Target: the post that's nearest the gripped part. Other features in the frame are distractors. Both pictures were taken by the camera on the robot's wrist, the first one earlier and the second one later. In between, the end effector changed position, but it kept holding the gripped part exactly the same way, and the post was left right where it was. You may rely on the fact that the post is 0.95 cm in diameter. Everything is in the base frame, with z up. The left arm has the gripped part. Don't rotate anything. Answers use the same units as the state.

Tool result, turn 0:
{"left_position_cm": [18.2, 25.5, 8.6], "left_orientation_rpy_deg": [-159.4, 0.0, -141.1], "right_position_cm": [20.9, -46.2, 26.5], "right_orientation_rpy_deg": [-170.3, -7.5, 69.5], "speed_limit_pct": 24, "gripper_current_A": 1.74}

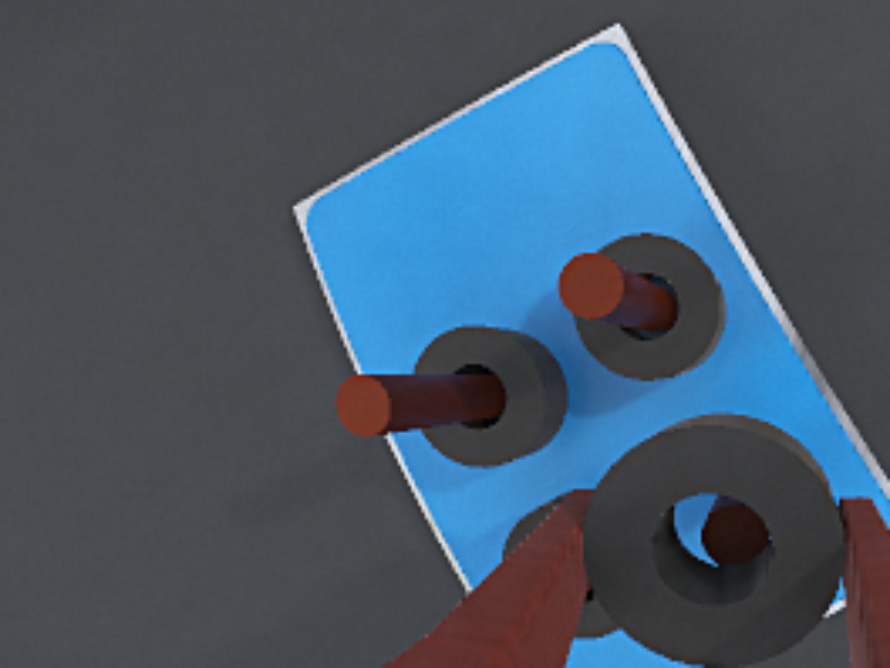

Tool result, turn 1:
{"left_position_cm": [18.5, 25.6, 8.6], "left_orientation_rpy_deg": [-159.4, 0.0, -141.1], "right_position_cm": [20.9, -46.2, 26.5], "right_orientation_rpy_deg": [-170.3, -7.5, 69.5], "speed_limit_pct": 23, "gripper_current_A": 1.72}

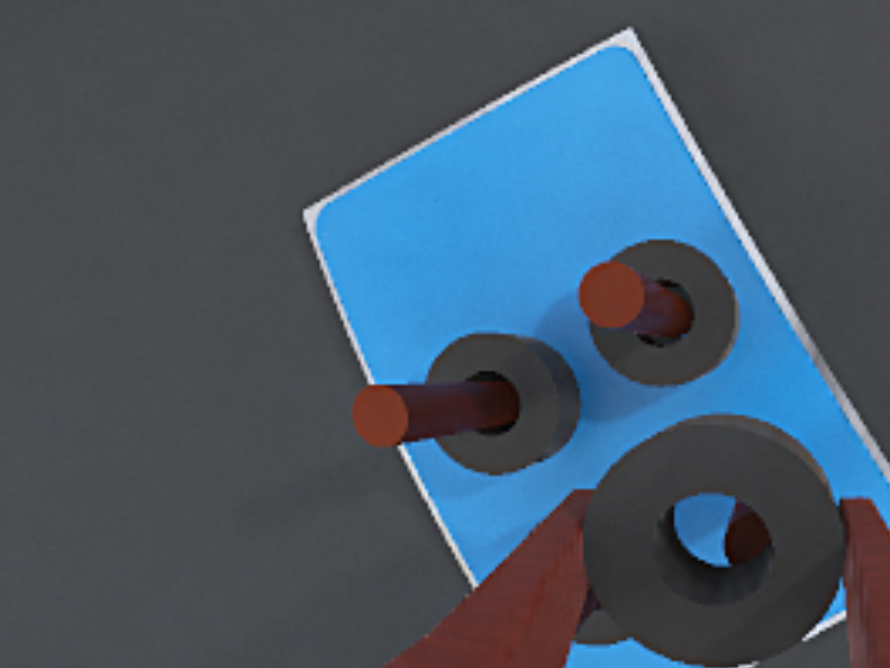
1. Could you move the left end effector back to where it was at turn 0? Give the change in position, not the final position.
[-0.3, -0.1, 0.0]

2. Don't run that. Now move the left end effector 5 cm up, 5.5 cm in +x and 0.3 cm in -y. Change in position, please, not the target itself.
[5.5, -0.3, 5.0]
